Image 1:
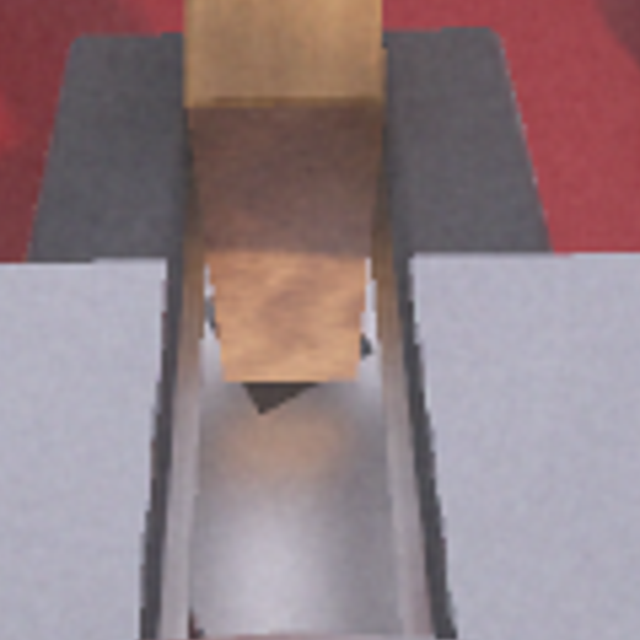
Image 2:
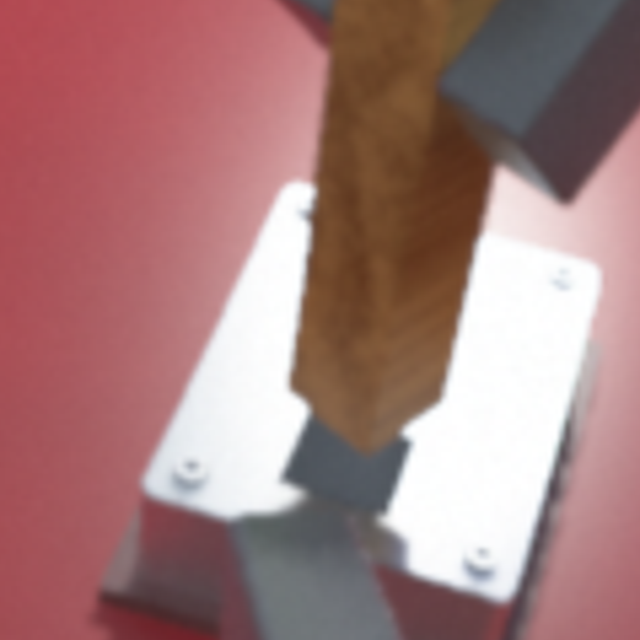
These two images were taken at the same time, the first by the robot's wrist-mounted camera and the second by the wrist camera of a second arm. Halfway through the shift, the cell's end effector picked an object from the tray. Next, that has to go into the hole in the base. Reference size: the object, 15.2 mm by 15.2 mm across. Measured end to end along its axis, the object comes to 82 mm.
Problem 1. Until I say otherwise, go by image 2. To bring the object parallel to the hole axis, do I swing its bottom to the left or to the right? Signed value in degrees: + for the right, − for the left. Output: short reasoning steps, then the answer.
Bottom at (364, 400)
50 mm back along its center line: (419, 92)
If it were straight, that would be at (421, 83)
The difference has a component of 0.7 px to the left
At about 8.83 px/mm, that's 0.7 / 8.83 = 0.1 mm
Its tail end leans asin(0.1 / 50) = 0° that way
Answer: 0
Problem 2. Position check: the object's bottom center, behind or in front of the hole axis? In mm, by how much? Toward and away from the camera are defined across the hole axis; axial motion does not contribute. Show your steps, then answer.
Image 2: bottom at (364, 400), hole at (348, 460)
Image 1: bottom at (289, 318), hole at (285, 327)
Let g be the gap along the axis, d the offset away from image 2's camera, and s the offset to the right in image 2
s ≈ 0.7 mm
In image 2 it looks 8.1 mm out along the axis: 0.71 g + 0.7 d = 8.1
In image 1 it looks 1.0 mm out along the axis: 0.25 g - 0.74 d - 0.62 s = 1.0
Solving: g = 10.0 mm, d = 1.4 mm
Answer: behind, 1.4 mm
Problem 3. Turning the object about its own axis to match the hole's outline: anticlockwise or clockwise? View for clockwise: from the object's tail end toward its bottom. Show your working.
Across its bottom, its midline runs from (326, 370) to (404, 430)
Matched to the hole, that would run from (313, 385) to (416, 415)
So it's rolled about 29° clockwise
Answer: anticlockwise
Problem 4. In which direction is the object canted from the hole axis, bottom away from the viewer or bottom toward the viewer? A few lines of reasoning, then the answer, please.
Bottom at (364, 400)
50 mm back along its center line: (419, 92)
If it were straight, that would be at (421, 83)
The difference has a component of 9.2 px toward the viewer
At about 4.81 px/mm, that's 9.2 / 4.81 = 1.9 mm
Its tail end leans asin(1.9 / 50) = 2° that way, so its bottom points away from the viewer
Answer: away
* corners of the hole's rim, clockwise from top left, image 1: (196, 302), (310, 241), (375, 352), (260, 415)
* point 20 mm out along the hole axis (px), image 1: (288, 282)
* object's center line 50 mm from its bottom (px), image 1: (286, 163)
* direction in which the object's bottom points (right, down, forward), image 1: [0.03, 0.37, 0.93]
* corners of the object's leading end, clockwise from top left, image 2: (288, 394), (362, 346), (439, 406), (366, 456)
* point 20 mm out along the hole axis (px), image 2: (368, 349)
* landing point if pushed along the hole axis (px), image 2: (354, 454)
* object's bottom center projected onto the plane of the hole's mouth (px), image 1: (288, 339)
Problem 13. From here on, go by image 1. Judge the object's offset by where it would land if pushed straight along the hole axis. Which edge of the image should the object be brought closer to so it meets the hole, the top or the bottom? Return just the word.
top
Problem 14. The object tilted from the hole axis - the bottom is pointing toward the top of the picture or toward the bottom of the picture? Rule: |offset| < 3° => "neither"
neither
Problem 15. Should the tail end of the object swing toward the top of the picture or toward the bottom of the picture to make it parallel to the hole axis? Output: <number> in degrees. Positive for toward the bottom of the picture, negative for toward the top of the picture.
2
